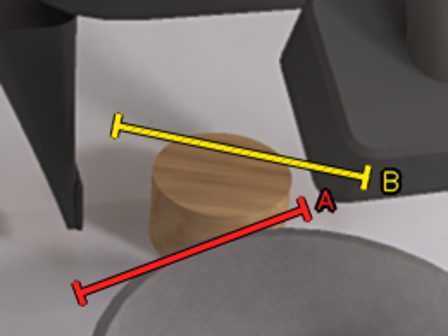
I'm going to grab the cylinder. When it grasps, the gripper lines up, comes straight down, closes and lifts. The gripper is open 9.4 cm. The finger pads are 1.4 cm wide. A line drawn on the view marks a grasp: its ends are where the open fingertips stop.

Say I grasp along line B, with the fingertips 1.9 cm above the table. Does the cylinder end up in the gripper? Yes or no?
No
